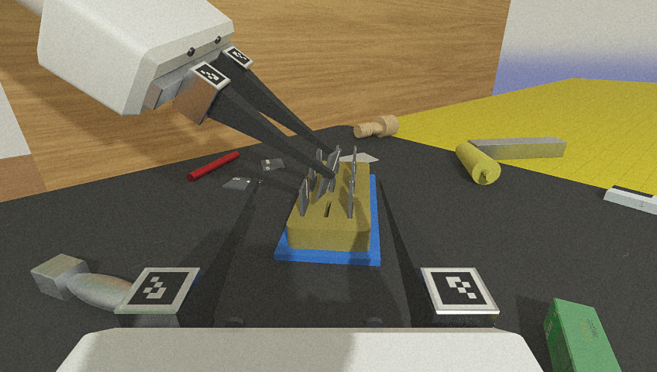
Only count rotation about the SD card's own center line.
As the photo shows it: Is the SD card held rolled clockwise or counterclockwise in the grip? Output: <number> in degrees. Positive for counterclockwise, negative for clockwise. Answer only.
-16
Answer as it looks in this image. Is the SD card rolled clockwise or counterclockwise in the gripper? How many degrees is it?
Clockwise, 16°
